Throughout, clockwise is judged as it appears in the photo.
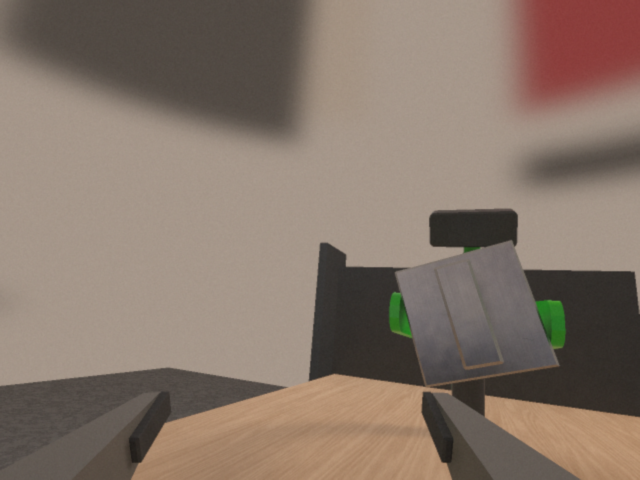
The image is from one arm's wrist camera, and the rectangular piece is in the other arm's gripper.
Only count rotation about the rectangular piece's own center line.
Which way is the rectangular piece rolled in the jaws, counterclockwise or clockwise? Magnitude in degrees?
Counterclockwise, 17 deg
